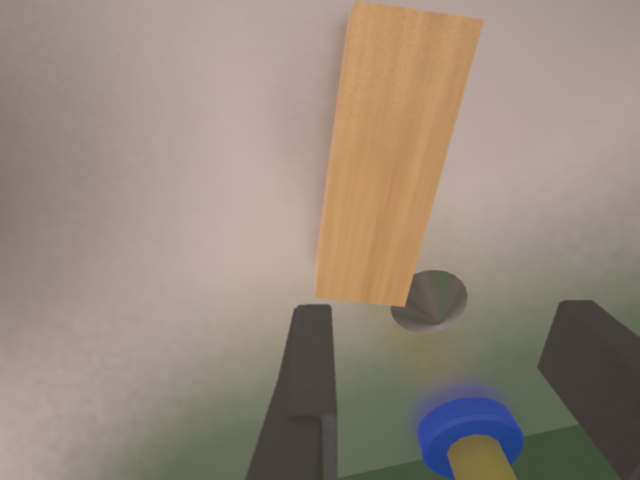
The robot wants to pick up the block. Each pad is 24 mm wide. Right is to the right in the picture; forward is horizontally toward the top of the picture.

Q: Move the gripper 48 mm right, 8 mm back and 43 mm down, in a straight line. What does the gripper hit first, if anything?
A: Nothing

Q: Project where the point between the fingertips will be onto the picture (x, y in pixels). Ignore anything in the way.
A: [516, 283]
